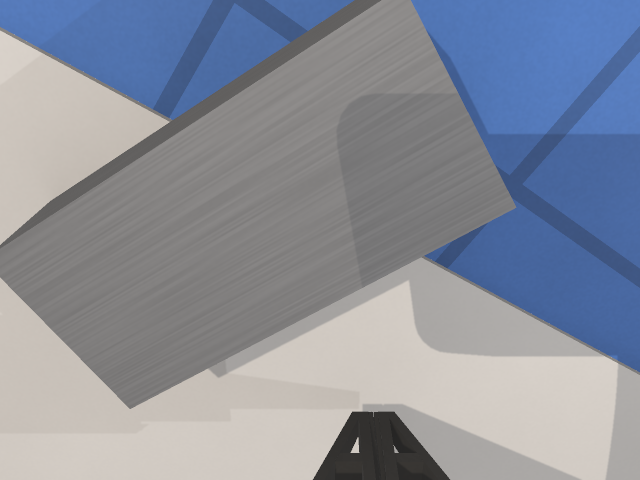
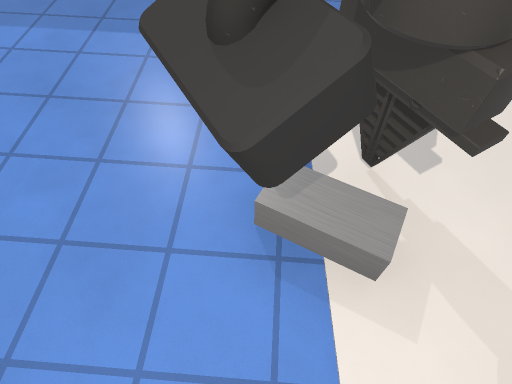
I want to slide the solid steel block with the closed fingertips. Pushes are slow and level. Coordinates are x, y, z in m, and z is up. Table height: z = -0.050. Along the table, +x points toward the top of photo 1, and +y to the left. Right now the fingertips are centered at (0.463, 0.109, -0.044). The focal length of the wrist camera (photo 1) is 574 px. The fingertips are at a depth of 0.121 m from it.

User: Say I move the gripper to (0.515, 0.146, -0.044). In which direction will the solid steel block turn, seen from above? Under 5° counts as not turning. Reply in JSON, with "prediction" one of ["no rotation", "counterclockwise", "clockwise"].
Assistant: {"prediction": "clockwise"}

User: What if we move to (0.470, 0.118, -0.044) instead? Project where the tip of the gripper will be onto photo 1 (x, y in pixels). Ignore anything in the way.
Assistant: (330, 394)
